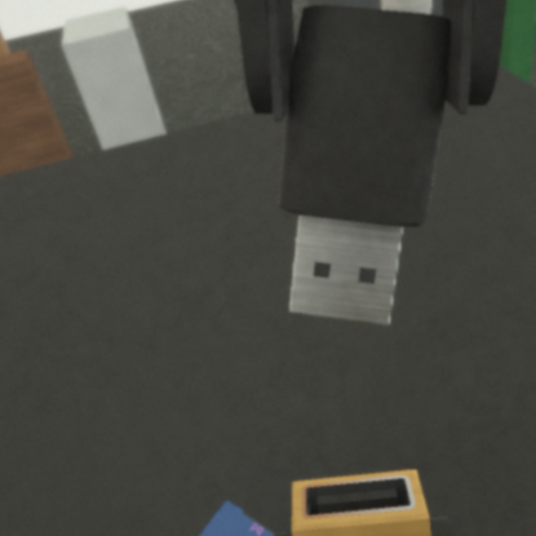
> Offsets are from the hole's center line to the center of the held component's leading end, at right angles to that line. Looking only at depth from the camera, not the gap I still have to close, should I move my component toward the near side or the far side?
Toward the near side.

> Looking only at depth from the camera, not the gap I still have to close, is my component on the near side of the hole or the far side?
It's on the far side.

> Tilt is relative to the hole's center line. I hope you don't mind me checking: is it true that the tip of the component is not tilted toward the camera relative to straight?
No

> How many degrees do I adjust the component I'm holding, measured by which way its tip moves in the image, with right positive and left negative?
13.5°

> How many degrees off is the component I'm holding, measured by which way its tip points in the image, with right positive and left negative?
-13.5°

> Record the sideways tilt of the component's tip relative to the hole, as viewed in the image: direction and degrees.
Left, 13.5°
